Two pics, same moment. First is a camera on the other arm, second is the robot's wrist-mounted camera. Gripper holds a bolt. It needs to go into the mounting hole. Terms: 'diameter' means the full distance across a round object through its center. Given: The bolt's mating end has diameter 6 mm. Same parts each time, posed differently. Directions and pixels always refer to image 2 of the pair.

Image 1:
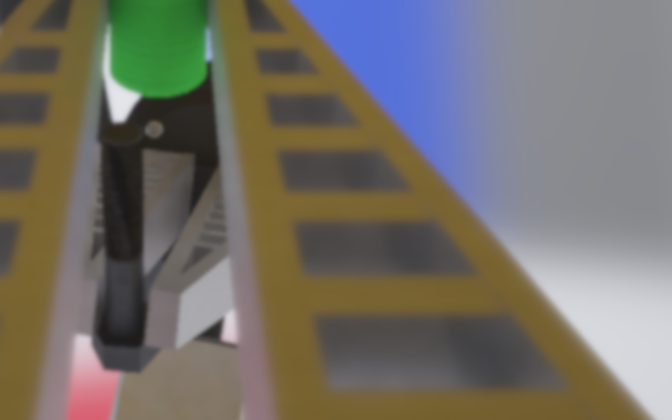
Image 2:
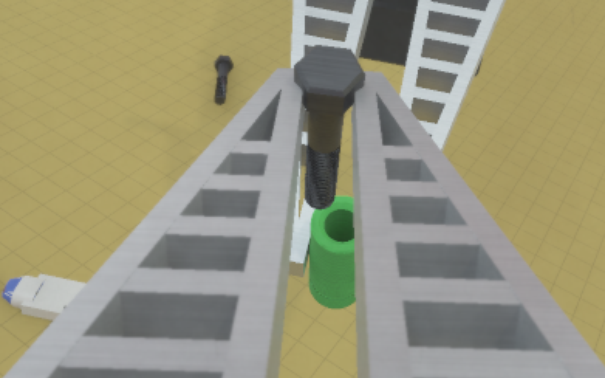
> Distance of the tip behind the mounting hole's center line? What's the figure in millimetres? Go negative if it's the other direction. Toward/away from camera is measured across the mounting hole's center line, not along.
0.5
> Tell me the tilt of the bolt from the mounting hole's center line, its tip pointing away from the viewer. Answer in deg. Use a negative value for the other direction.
-1
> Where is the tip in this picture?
[319, 196]
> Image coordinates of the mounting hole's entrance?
[342, 222]
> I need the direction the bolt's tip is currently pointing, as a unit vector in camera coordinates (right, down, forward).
[-0.06, 0.62, 0.78]

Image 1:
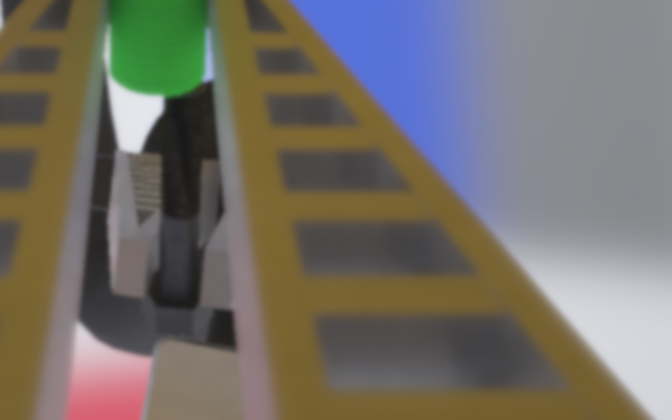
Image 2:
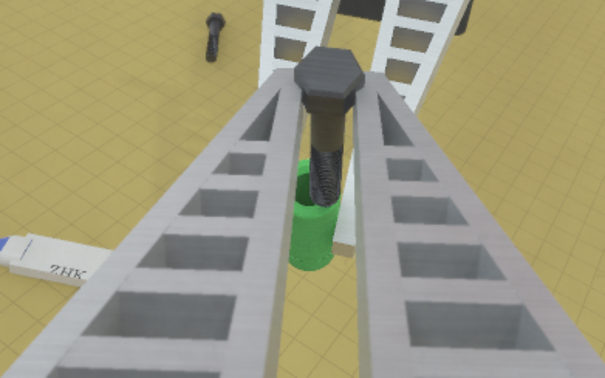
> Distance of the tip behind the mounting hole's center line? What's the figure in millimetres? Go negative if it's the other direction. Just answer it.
-2.8
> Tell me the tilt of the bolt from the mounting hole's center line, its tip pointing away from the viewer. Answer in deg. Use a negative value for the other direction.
-3
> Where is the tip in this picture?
[325, 194]
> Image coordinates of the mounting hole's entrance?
[309, 186]
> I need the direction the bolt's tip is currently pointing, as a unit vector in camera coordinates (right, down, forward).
[-0.03, 0.61, 0.79]

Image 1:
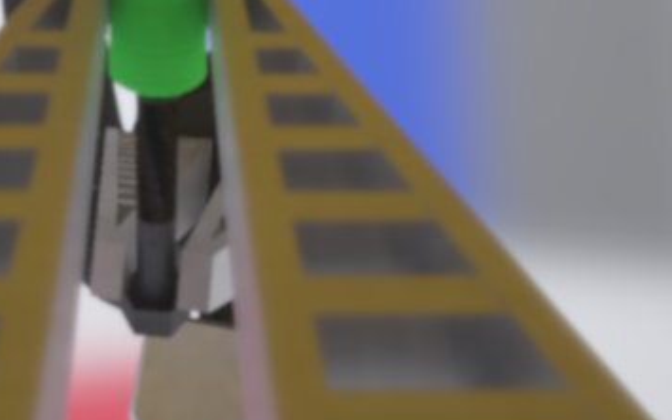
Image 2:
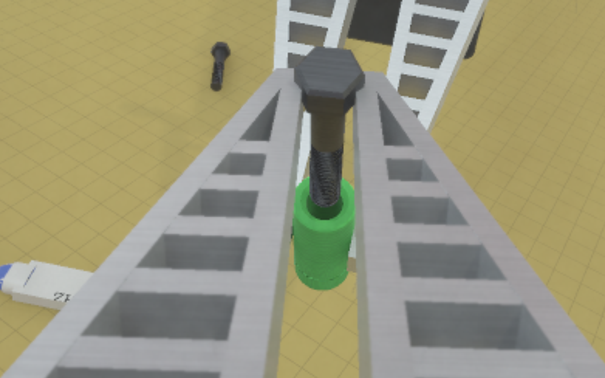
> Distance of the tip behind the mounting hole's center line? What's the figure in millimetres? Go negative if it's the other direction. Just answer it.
0.0
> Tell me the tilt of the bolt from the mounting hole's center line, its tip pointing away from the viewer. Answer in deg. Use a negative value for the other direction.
0
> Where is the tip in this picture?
[325, 194]
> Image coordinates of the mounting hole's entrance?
[324, 200]
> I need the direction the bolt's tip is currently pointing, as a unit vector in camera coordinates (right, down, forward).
[-0.03, 0.61, 0.79]

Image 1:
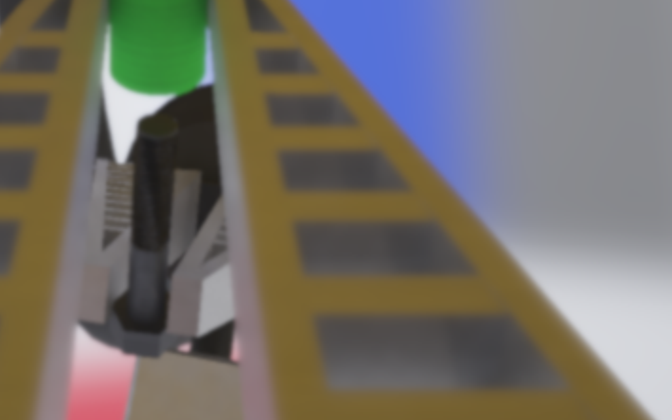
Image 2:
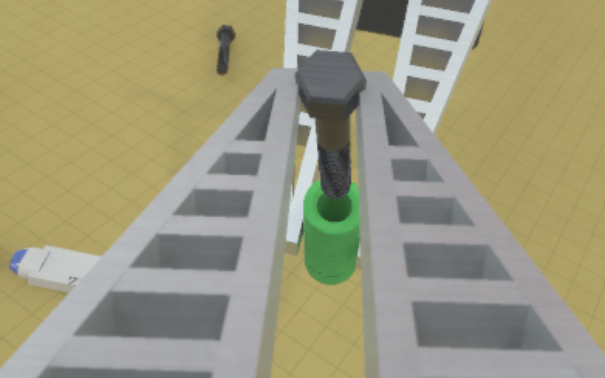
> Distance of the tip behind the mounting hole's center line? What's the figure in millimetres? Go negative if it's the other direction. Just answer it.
0.1
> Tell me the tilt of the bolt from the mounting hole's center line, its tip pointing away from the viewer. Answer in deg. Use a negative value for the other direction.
2
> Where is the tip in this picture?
[335, 185]
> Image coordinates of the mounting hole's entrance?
[334, 203]
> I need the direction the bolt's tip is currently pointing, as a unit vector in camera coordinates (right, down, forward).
[0.02, 0.55, 0.83]

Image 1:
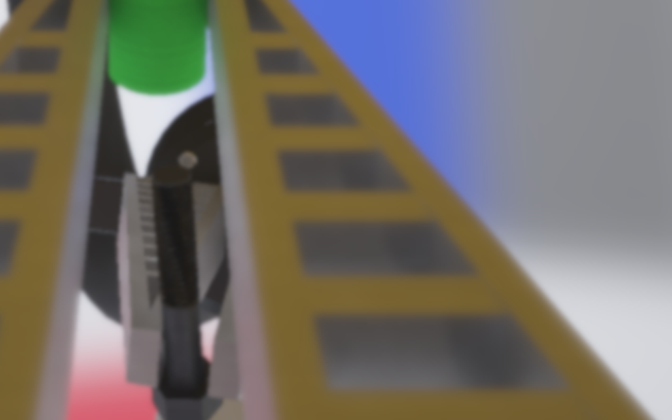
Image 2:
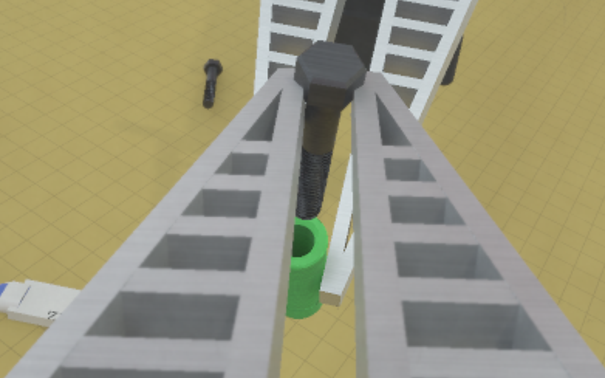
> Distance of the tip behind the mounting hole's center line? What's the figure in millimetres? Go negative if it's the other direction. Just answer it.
-1.5
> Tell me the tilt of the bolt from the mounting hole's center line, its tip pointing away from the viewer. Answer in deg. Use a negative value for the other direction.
-7
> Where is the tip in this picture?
[305, 207]
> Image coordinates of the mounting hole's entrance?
[297, 238]
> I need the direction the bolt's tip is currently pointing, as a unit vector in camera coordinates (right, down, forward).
[-0.14, 0.69, 0.71]

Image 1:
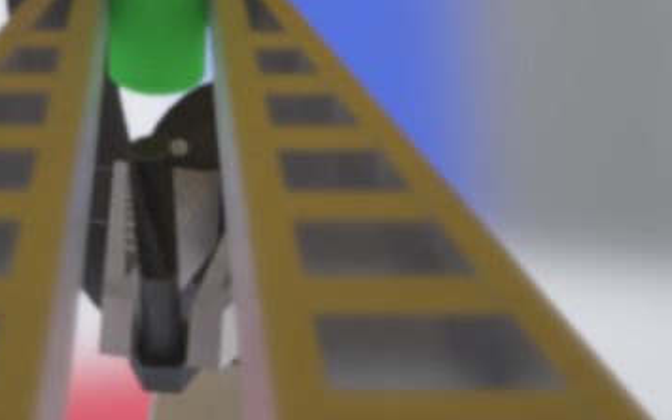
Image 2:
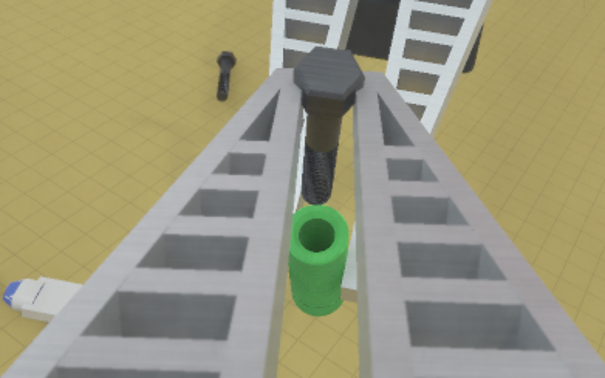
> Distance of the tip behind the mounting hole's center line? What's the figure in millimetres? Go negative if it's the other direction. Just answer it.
4.5
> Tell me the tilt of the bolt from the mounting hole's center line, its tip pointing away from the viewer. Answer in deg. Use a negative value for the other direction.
0
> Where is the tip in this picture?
[316, 192]
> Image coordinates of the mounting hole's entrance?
[316, 232]
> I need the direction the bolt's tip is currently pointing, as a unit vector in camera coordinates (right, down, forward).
[-0.08, 0.60, 0.80]
